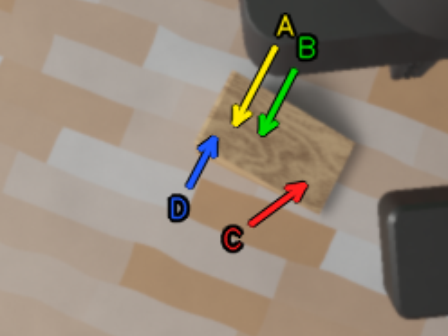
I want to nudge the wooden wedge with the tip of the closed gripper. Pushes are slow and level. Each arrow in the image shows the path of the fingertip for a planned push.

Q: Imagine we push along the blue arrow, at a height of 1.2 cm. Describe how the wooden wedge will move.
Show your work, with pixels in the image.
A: The push goes from (189, 186) to (213, 139).
In the image, it goes mostly up.
The center of mass is at (259, 136).
The push's line passes left of the center of mass.
Pushing up, left of the center of mass, turns it clockwise.
Answer: It slides, and turns clockwise by about 20° (seen from above).
